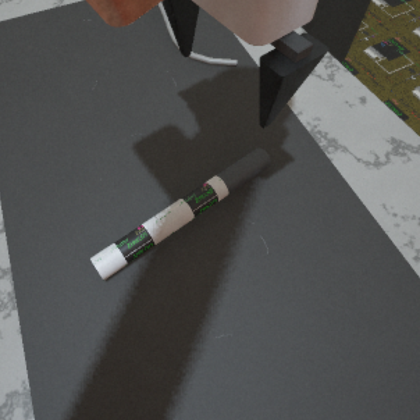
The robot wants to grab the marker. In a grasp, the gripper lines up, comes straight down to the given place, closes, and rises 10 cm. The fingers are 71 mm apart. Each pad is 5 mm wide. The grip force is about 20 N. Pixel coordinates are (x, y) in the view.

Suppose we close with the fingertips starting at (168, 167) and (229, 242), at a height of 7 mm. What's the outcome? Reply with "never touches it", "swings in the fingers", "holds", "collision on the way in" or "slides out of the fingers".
holds
